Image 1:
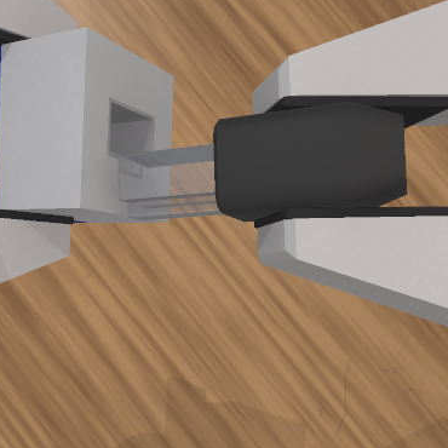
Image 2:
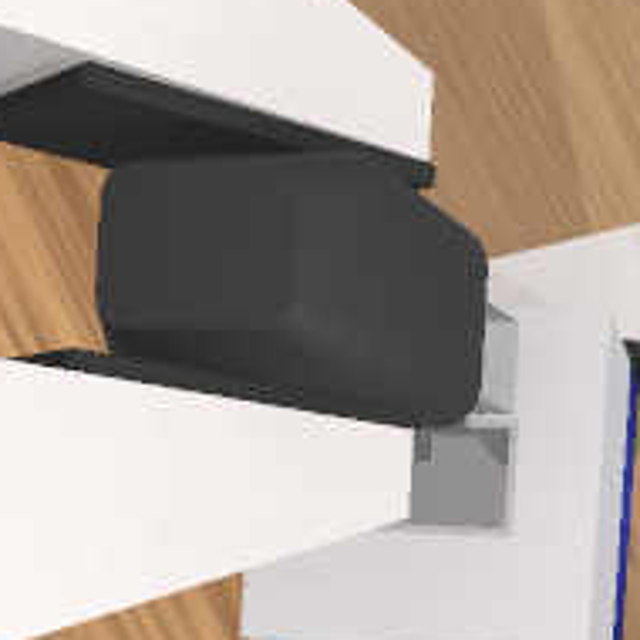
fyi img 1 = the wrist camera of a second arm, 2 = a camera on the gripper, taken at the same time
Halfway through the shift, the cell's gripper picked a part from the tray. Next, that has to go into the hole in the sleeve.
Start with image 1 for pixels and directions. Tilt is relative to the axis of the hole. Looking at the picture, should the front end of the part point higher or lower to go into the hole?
higher

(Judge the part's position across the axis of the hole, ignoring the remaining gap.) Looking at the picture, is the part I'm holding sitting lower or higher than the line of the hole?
lower

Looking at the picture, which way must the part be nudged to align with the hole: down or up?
Up

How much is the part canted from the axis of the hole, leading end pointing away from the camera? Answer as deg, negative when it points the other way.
-8.9

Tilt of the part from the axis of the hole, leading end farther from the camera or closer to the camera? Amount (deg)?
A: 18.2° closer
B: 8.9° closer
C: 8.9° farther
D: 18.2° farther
B

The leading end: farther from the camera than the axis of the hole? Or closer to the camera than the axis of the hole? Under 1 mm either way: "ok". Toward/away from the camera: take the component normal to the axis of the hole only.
Closer

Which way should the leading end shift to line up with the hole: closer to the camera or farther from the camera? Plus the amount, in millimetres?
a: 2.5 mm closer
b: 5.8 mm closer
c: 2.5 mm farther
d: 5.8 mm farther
c

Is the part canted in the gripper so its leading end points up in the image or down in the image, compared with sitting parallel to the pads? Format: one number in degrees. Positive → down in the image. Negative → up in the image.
0.0

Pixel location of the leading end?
(133, 183)

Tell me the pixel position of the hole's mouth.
(132, 134)

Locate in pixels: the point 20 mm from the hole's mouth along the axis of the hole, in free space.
(255, 123)

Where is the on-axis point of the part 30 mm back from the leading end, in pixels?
(339, 163)

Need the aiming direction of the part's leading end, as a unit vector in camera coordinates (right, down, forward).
[-0.91, 0.04, 0.42]

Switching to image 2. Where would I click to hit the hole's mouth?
(423, 475)

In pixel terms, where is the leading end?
(441, 367)

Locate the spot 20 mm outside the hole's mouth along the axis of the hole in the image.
(358, 417)

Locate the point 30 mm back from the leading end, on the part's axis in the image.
(262, 277)

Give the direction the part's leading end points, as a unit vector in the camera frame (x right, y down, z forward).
[0.27, 0.01, 0.96]

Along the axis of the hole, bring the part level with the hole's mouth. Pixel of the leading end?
(444, 371)

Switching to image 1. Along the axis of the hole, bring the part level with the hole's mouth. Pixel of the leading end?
(126, 183)

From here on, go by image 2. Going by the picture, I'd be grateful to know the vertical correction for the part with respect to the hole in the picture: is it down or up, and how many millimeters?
Down, 7.7 mm

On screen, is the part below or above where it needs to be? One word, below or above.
above

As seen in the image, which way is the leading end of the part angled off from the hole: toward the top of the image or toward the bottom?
top

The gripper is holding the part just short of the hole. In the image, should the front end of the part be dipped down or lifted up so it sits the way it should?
down
